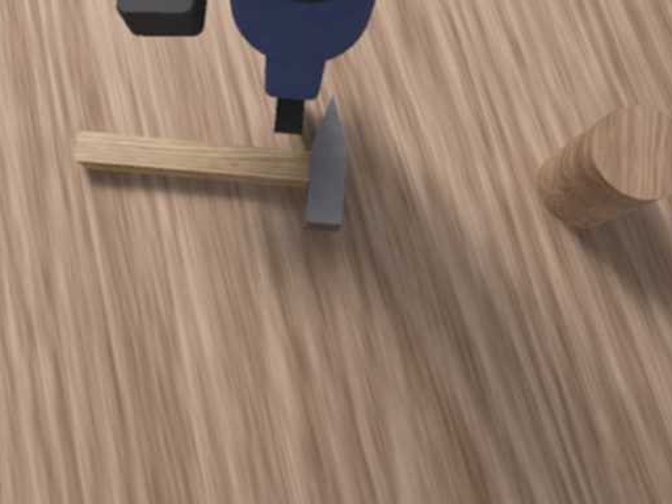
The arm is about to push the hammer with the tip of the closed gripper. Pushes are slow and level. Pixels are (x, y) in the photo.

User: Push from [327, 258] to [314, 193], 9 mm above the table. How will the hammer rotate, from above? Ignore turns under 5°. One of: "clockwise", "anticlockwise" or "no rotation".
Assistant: no rotation
